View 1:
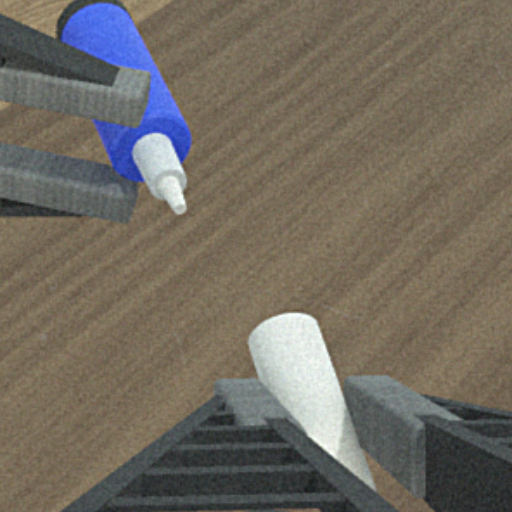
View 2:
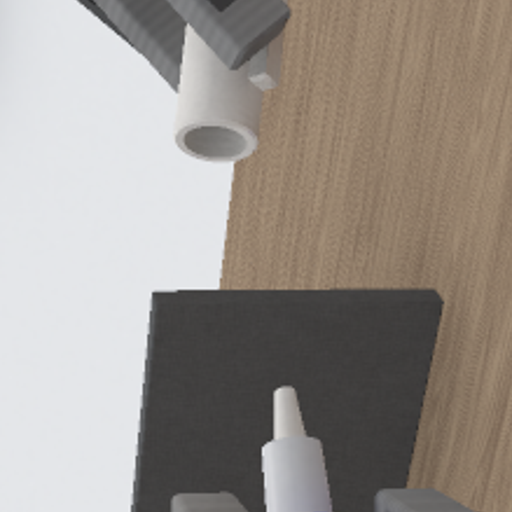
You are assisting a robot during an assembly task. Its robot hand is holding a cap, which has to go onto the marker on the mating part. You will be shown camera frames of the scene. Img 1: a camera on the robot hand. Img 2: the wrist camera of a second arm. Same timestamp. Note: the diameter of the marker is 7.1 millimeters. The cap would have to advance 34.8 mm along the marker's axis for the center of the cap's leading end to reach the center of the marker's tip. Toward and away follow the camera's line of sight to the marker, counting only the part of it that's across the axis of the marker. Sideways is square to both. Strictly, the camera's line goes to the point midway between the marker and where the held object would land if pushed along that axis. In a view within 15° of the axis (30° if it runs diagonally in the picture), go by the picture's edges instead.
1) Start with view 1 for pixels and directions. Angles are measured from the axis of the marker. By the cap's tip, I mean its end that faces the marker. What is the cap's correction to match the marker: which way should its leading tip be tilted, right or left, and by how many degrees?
Left, 7 degrees

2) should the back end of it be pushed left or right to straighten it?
right

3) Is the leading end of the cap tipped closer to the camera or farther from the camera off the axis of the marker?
closer

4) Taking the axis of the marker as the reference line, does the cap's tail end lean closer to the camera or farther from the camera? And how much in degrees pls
farther, 8°

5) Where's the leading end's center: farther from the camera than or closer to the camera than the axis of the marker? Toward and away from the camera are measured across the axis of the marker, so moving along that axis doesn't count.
closer

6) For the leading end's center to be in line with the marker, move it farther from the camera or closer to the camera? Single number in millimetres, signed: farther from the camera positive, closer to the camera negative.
2

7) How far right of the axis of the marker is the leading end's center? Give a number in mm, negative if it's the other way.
6
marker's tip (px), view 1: (180, 209)
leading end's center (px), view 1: (282, 332)
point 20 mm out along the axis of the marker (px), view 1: (218, 289)
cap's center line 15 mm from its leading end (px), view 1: (312, 421)
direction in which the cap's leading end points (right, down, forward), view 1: [-0.19, -0.80, 0.56]
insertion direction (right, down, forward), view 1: [-0.26, -0.68, 0.69]
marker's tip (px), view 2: (284, 390)
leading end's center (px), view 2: (215, 142)
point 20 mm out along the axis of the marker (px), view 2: (265, 231)
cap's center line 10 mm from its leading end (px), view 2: (223, 71)
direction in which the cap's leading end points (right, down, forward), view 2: [-0.13, 0.92, -0.36]
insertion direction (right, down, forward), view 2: [0.05, 0.91, -0.41]
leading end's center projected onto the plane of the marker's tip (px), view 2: (243, 407)
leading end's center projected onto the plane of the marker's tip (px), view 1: (206, 186)
